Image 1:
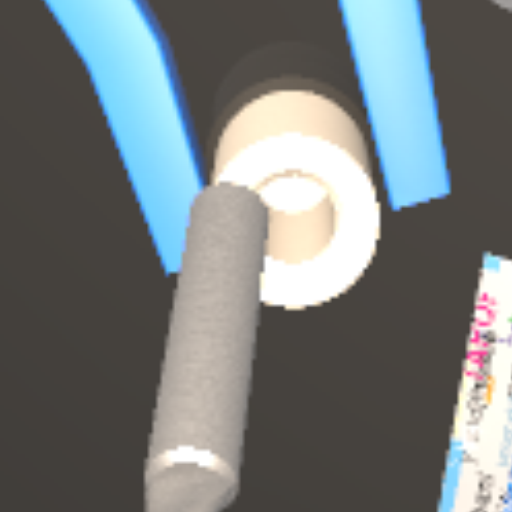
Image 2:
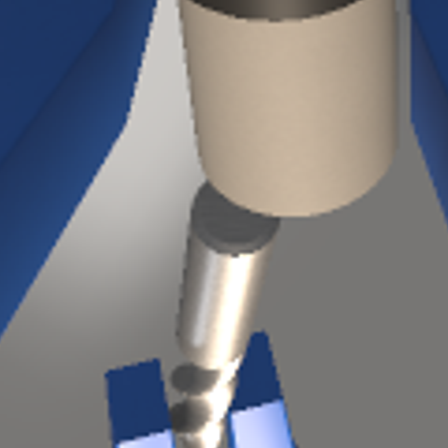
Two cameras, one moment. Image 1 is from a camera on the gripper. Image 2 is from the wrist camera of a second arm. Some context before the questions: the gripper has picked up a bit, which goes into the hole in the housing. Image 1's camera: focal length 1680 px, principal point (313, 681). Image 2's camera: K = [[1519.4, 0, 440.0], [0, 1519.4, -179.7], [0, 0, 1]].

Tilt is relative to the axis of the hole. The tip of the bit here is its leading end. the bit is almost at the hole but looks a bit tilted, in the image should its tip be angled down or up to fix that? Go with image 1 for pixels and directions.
its tip should be angled down.
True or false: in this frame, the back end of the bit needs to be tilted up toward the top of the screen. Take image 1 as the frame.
True
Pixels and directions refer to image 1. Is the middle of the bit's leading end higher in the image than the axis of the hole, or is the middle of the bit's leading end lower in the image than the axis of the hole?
Higher
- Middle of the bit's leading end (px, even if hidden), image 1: (230, 211)
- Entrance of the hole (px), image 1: (293, 223)
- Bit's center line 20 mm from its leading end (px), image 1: (214, 320)
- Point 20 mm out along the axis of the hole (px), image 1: (294, 270)
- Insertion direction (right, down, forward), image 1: [-0.02, -0.50, 0.87]
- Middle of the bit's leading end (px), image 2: (236, 209)
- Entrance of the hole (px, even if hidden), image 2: (298, 135)
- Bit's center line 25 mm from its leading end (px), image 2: (222, 282)
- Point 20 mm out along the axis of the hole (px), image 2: (306, 256)
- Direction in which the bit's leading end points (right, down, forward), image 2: [0.18, -0.55, -0.82]
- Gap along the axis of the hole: 5.8 mm
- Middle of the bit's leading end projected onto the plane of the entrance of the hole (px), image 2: (232, 172)
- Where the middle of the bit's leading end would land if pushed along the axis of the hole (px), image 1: (231, 199)
